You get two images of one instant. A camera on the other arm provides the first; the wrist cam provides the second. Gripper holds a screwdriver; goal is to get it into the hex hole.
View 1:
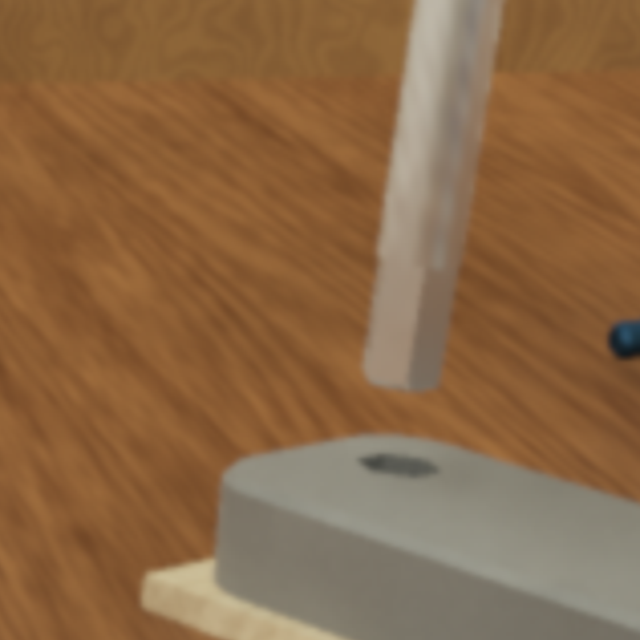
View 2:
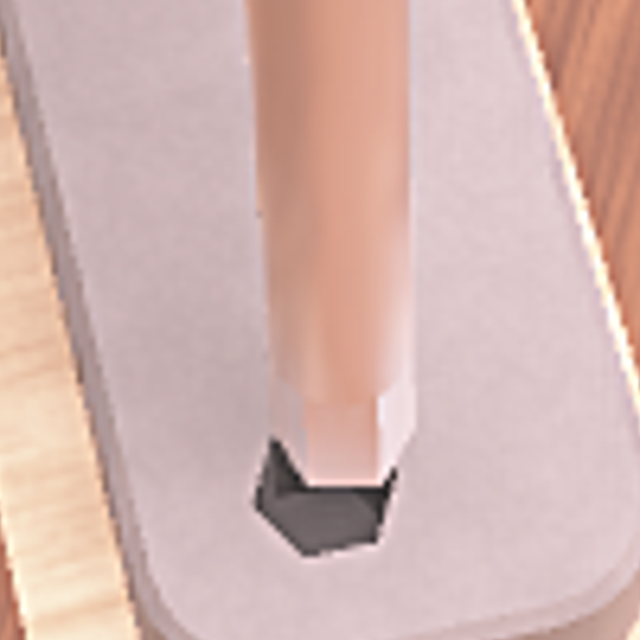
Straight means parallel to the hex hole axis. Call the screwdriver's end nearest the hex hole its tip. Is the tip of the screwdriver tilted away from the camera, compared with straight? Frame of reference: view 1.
Yes
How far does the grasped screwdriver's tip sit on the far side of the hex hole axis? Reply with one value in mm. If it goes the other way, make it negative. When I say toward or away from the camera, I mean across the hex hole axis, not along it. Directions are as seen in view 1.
-0.5
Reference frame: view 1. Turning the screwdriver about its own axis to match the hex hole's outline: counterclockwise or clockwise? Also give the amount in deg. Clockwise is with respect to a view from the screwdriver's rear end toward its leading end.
13 degrees counterclockwise
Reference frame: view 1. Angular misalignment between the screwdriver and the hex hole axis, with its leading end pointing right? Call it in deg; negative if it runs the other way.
-2
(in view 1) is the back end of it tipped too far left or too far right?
right
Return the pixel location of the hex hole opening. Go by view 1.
(399, 465)
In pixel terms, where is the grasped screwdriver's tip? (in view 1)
(400, 381)
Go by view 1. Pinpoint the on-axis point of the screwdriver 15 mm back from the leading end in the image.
(429, 194)
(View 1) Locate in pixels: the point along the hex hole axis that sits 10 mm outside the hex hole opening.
(413, 343)
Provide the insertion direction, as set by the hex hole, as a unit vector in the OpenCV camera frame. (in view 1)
[-0.09, 0.94, 0.33]
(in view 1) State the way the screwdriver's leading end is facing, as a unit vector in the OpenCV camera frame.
[-0.12, 0.92, 0.36]
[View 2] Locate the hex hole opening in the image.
(324, 488)
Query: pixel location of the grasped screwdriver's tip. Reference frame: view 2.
(343, 432)
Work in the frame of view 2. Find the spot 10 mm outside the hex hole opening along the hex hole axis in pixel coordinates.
(323, 406)
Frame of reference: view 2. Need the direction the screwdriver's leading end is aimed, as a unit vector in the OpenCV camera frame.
[0.09, 0.63, 0.77]
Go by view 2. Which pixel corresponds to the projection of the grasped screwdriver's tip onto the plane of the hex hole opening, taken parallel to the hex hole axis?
(343, 489)
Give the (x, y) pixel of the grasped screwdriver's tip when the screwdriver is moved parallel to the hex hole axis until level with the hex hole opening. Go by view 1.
(390, 466)
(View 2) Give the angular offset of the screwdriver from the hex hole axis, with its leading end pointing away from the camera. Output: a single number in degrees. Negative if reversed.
-3
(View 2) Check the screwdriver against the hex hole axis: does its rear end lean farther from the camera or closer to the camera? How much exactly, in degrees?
3 degrees farther
